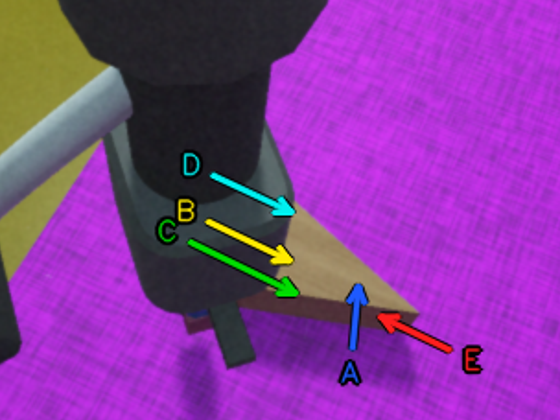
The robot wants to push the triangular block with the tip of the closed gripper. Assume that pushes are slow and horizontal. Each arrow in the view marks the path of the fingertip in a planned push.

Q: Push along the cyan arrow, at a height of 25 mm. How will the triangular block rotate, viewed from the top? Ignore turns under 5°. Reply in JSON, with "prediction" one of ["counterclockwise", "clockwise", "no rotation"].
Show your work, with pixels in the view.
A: The push goes from (213, 175) to (290, 211).
In the view, it goes mostly right.
The center of mass is at (305, 272). Projected to the push's height, it's at (307, 264).
The push's line passes above the center of mass.
Pushing right, above the center of mass, turns it clockwise.
Answer: {"prediction": "clockwise"}
